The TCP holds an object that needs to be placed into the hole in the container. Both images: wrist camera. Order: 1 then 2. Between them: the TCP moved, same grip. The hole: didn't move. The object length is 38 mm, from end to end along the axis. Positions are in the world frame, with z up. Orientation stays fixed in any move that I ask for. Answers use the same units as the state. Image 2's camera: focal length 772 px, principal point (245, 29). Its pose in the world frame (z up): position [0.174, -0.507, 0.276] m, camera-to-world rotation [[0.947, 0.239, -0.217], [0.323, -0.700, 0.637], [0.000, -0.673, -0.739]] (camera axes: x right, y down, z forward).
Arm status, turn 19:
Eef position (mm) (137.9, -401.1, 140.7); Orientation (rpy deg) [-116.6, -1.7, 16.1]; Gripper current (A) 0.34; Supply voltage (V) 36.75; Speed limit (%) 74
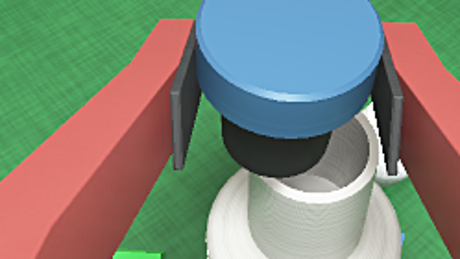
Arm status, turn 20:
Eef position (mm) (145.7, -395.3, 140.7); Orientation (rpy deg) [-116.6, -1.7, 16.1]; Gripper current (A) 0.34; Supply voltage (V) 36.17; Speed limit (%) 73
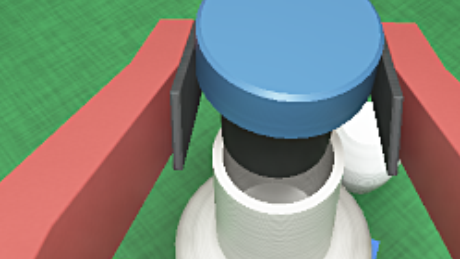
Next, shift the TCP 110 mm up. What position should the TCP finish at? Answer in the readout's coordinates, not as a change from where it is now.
(145.7, -395.3, 250.7)
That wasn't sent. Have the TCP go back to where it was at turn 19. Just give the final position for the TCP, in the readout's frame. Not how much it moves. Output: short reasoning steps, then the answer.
Now at (145.7, -395.3, 140.7)
Move by (-7.8, -5.8, 0.0)
x: 145.7 - 7.8 = 137.9
y: -395.3 - 5.8 = -401.1
z: 140.7 + 0.0 = 140.7
=> (137.9, -401.1, 140.7)
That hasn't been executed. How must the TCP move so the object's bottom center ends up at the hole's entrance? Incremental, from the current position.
(0.6, 1.8, -12.1)
